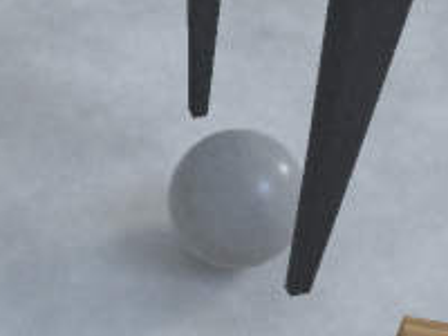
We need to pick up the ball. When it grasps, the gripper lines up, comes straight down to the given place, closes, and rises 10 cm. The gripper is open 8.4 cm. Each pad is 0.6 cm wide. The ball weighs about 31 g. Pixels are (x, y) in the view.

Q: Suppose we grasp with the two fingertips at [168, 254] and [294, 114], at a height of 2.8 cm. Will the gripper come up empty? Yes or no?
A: No
